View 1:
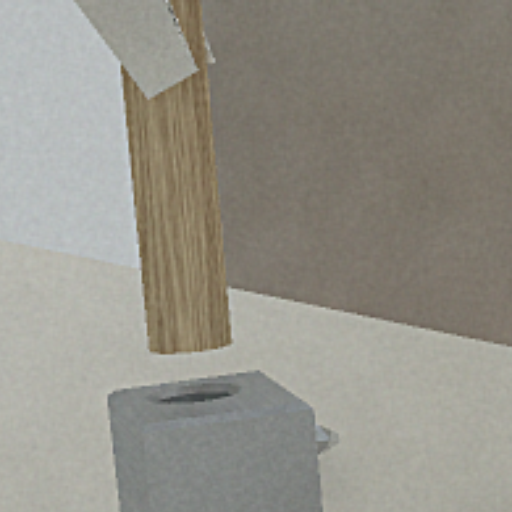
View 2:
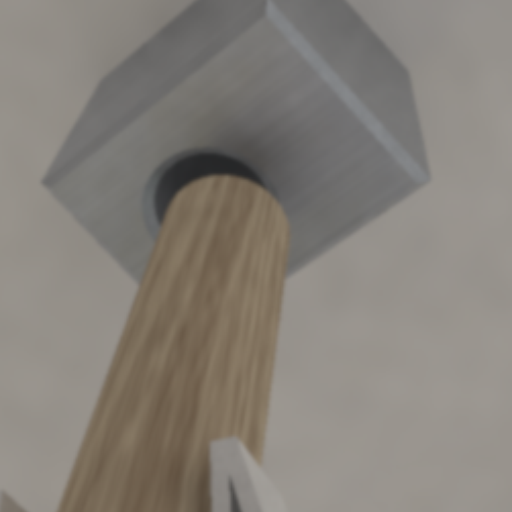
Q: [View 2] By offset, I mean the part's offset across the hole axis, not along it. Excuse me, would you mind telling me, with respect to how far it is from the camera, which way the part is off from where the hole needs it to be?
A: Too near the camera
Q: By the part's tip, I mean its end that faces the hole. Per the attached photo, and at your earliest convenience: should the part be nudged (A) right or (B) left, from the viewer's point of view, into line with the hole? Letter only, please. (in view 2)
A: B
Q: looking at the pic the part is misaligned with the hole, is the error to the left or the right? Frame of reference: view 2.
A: to the right
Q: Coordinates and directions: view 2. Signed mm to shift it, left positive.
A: 3.0 mm
